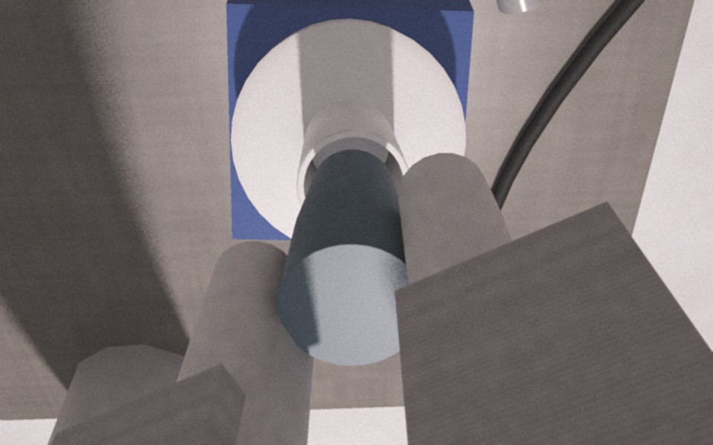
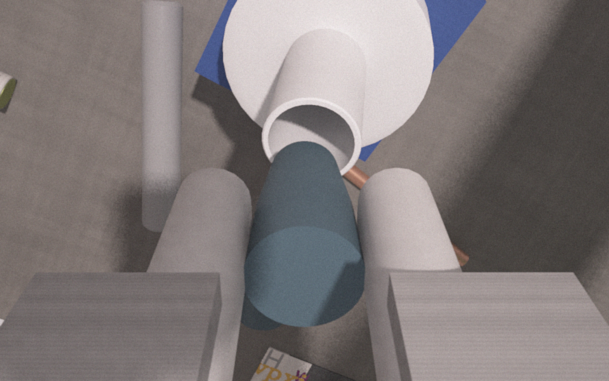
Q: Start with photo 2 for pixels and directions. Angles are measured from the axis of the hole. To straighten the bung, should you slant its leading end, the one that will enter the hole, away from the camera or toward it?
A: toward
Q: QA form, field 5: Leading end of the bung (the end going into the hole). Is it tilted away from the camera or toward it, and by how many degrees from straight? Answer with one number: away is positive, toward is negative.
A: 9°
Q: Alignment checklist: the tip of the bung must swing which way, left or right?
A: right
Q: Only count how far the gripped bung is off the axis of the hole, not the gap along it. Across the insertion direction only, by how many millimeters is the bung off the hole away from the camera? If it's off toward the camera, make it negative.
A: +2.4 mm
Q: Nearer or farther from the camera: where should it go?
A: nearer
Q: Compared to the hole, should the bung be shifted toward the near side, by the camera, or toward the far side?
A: Toward the near side, 2.4 mm.
